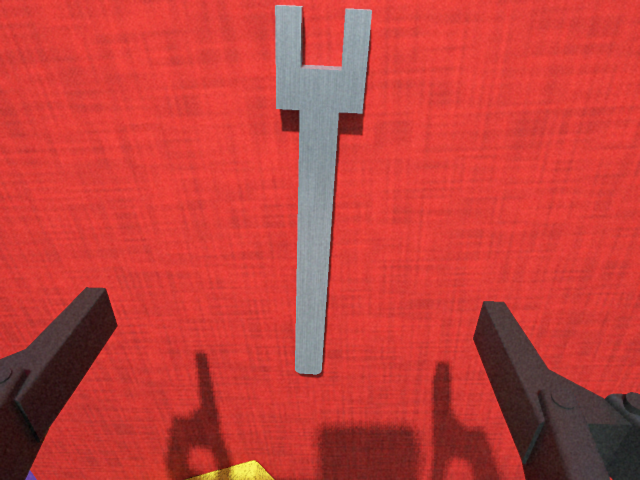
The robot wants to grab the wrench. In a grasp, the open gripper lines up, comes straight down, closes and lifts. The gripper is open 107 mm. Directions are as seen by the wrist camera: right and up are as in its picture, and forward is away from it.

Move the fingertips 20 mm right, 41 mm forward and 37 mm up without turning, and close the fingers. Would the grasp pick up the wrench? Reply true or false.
true
